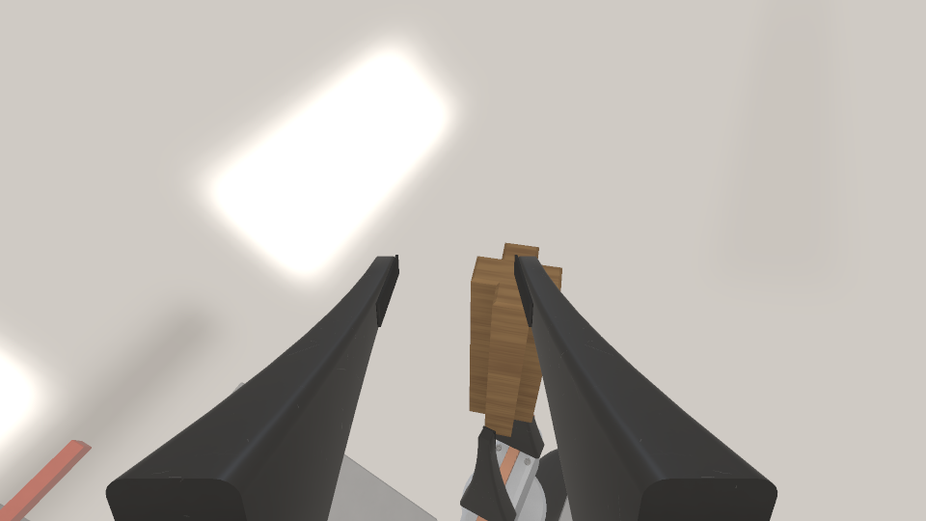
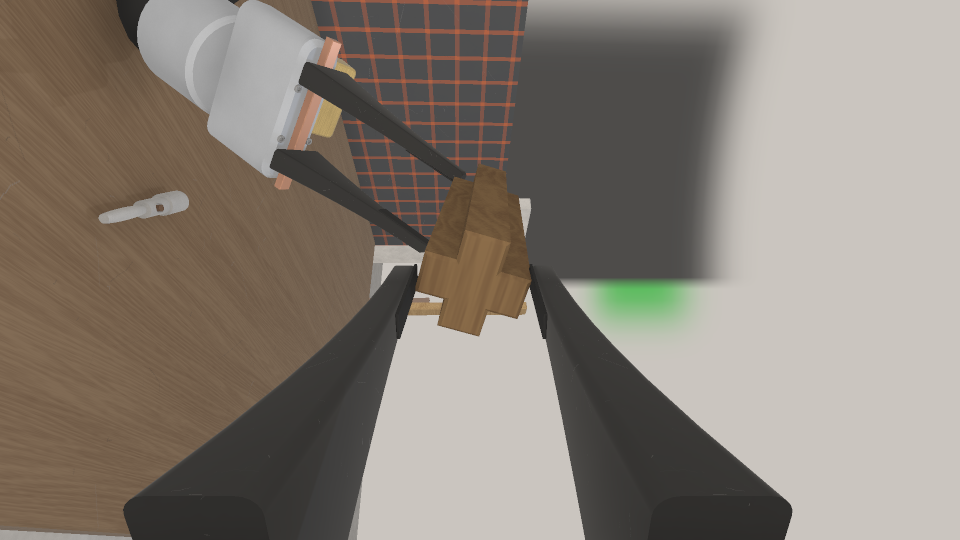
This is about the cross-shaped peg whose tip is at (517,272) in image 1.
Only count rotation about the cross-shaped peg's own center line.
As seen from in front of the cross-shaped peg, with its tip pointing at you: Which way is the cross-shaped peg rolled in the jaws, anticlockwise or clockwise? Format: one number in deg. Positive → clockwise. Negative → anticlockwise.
-16
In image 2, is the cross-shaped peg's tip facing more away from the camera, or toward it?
Away
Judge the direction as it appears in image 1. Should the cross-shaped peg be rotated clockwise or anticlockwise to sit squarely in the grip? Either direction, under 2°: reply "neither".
Clockwise
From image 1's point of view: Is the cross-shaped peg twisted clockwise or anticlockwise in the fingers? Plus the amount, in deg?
16° anticlockwise
